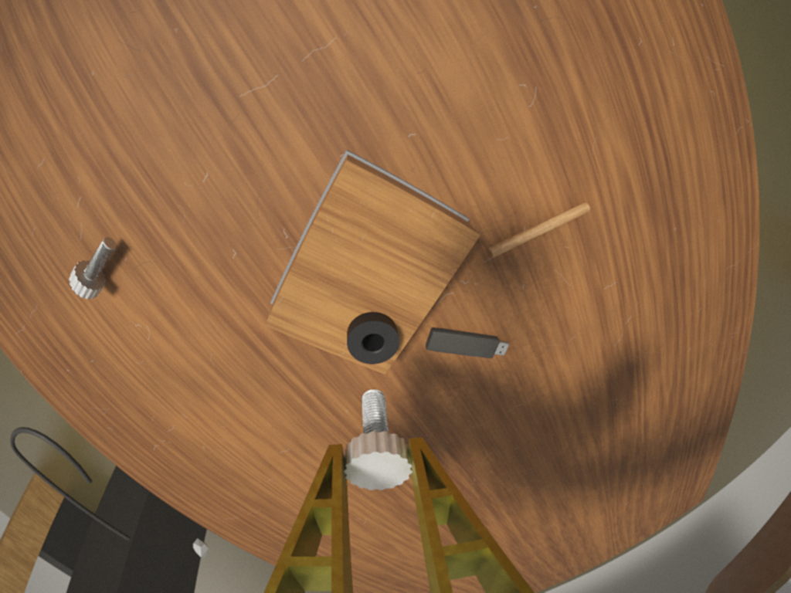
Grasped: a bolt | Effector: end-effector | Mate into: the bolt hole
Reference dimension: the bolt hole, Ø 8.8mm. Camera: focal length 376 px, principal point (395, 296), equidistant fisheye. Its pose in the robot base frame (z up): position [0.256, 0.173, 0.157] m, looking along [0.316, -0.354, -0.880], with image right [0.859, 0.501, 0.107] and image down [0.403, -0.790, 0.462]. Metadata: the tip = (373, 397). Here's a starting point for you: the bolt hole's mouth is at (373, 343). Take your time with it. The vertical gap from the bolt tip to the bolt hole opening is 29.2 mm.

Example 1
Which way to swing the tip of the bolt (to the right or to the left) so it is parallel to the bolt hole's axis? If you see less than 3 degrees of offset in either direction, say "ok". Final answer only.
ok

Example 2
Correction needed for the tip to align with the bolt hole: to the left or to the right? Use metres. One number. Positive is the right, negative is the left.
0.0018

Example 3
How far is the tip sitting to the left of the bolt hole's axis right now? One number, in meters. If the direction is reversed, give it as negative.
0.0018

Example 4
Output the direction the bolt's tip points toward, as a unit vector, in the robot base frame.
[0.02, 0.01, -1.00]

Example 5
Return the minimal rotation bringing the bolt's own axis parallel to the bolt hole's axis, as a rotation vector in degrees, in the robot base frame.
[-1, 1, 0]

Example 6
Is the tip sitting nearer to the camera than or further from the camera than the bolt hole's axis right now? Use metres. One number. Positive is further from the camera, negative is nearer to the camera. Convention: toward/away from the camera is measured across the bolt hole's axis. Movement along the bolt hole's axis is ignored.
0.0023
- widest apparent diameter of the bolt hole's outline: 22 px
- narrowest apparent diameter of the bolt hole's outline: 18 px
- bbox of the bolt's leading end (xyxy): [362, 389, 384, 405]
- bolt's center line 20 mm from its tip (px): (376, 441)
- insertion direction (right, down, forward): [-0.11, -0.46, 0.88]
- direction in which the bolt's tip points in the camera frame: [-0.08, -0.46, 0.88]
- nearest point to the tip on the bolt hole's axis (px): (378, 392)
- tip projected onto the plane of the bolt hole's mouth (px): (369, 348)
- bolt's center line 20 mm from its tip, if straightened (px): (377, 441)
